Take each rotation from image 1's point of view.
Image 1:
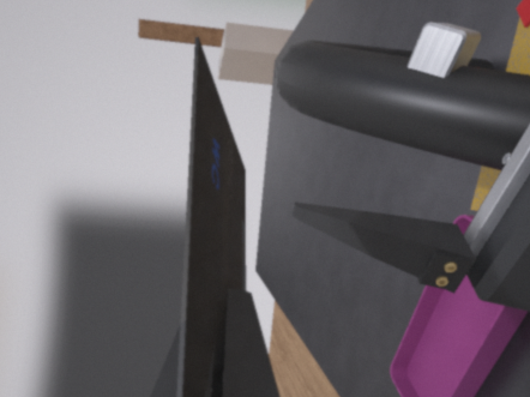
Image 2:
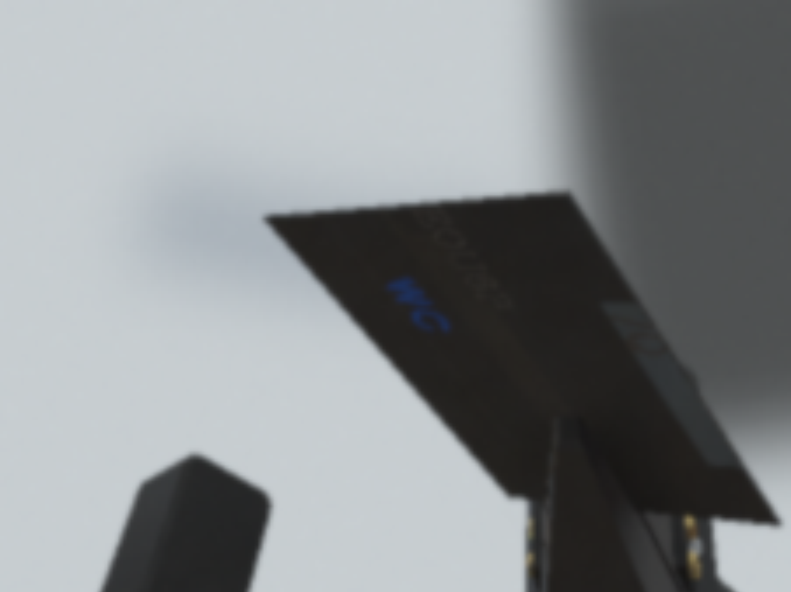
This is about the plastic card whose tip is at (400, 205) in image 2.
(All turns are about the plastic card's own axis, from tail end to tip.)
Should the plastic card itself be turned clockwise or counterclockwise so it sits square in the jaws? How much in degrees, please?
15.6° clockwise
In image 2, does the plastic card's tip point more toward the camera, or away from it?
Toward
